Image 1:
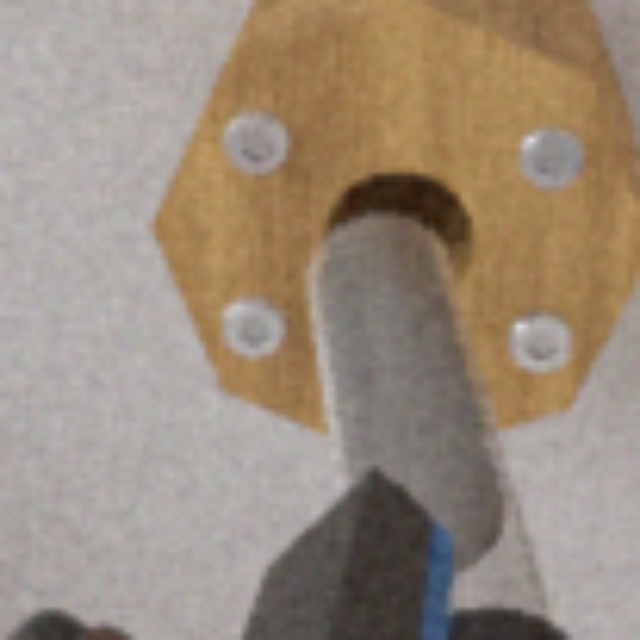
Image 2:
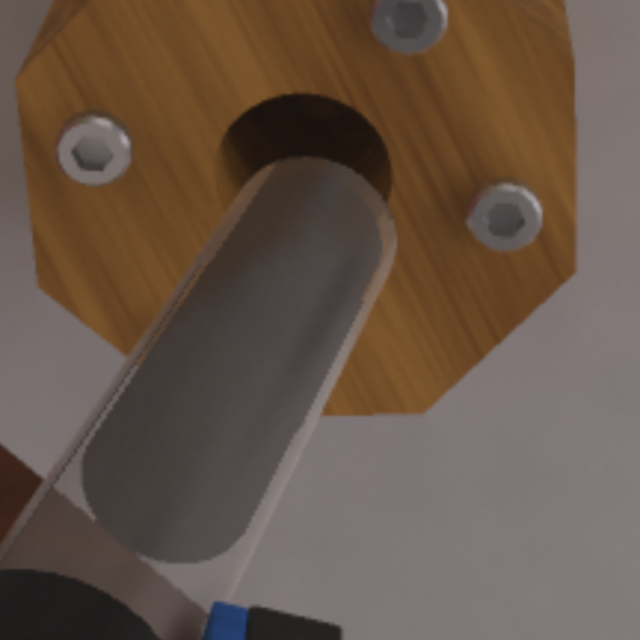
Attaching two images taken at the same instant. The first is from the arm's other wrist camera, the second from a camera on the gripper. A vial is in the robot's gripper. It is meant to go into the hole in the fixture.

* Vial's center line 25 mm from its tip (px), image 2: (229, 379)
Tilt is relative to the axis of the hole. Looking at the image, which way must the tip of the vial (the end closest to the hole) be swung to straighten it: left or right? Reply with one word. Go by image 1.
right
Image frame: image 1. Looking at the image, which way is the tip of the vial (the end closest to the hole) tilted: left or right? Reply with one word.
left
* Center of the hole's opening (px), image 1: (399, 241)
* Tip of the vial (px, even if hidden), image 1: (378, 274)
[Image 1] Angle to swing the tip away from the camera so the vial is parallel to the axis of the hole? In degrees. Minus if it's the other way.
3
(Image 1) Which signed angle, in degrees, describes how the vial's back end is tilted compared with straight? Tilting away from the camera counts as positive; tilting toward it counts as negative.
+3°
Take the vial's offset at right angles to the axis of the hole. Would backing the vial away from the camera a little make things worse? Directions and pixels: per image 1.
No
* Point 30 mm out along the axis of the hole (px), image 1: (377, 377)
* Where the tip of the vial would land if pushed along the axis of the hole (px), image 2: (322, 177)
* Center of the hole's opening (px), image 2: (303, 175)
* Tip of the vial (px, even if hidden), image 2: (316, 229)
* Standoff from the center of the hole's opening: 10.3 mm
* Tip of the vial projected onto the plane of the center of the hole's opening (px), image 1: (385, 232)
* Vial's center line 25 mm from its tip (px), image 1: (409, 416)
